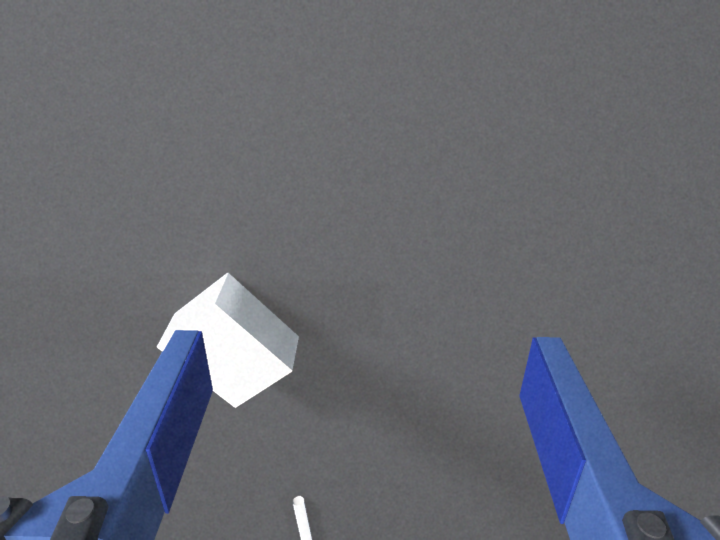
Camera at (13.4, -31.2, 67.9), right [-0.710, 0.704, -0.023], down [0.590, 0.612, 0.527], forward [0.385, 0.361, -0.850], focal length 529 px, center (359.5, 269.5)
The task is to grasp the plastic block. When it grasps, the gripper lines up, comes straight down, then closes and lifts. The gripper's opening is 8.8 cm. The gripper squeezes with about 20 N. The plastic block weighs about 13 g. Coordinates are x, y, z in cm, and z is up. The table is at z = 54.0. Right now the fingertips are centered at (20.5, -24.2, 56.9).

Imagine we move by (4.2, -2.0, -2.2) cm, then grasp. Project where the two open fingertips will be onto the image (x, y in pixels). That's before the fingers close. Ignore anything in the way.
(100, 350) and (366, 355)

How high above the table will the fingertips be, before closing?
0.7 cm

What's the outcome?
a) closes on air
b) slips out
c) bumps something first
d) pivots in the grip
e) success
e
